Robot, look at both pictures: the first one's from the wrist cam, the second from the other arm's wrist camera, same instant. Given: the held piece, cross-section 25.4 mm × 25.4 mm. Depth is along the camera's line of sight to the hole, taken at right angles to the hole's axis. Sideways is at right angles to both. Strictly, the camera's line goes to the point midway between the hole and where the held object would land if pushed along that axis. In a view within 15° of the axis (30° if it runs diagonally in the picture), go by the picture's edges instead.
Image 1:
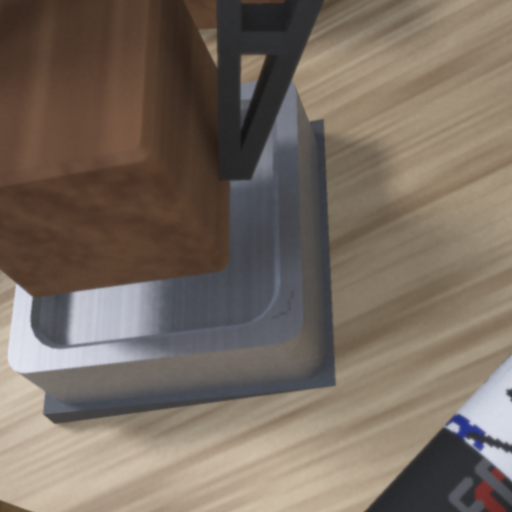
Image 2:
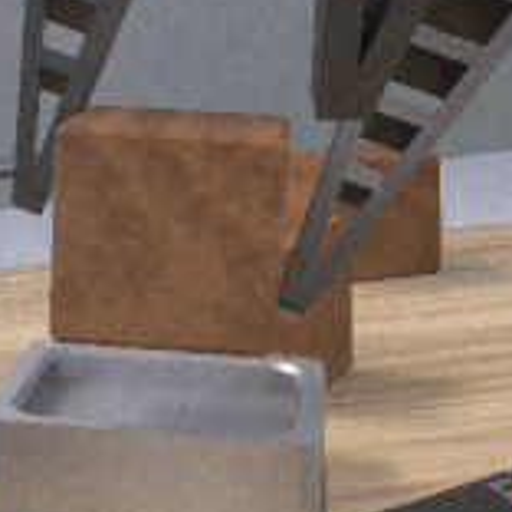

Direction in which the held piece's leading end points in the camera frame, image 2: [-0.04, 0.97, 0.22]
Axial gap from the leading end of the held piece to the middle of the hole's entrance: 7.4 mm
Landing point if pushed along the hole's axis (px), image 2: [165, 387]
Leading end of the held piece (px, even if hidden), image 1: [133, 195]
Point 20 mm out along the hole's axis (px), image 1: [87, 132]

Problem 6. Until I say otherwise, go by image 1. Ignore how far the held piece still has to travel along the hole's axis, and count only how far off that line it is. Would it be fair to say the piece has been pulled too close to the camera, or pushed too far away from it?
pulled

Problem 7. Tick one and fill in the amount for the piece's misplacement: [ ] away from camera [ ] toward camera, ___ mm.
Toward camera, 0.7 mm
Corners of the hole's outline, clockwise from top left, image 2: [56, 345], [296, 363], [293, 433], [10, 411]
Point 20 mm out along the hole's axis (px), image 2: [172, 221]
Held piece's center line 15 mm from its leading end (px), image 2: [175, 201]
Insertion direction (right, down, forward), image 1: [0.31, 0.42, 0.85]
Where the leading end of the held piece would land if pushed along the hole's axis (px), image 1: [155, 224]
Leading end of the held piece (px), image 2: [168, 327]
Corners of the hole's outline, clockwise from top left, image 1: [55, 140], [270, 99], [273, 317], [32, 346]
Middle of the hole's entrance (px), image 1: [153, 220]
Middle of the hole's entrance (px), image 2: [163, 385]

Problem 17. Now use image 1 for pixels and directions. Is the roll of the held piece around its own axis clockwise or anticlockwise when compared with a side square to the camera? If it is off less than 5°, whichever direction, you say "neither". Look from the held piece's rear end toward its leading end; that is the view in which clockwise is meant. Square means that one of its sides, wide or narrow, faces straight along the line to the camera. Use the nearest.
Clockwise
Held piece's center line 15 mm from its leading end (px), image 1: [78, 124]

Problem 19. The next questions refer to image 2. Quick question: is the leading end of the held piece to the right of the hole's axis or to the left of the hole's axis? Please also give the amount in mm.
0.2 mm right
